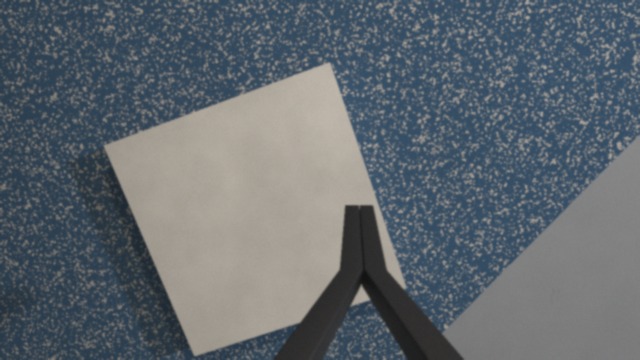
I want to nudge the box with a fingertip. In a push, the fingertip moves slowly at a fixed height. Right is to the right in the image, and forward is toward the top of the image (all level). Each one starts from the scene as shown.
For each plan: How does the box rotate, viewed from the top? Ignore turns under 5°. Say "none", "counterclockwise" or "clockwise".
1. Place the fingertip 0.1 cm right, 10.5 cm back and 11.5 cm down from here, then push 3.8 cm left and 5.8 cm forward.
none
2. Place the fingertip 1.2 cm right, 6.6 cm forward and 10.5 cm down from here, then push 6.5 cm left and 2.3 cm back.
counterclockwise
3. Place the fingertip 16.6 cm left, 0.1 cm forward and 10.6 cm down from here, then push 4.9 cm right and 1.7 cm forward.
clockwise
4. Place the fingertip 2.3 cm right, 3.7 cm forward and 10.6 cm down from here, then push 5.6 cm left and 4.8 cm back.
none
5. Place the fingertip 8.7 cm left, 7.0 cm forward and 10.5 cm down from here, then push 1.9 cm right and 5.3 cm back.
none
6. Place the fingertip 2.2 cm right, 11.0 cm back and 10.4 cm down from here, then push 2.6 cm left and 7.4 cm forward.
counterclockwise
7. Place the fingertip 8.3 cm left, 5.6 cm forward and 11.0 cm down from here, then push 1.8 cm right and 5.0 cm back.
none
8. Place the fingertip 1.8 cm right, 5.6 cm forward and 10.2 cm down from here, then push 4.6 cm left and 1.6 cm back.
counterclockwise
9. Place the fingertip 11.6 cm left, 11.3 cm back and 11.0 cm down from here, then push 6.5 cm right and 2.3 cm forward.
counterclockwise
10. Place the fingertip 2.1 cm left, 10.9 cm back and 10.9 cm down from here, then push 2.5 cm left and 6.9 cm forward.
none
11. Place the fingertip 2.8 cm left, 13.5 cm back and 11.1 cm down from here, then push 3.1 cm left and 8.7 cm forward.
clockwise
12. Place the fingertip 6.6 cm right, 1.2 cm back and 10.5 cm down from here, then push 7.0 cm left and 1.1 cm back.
none
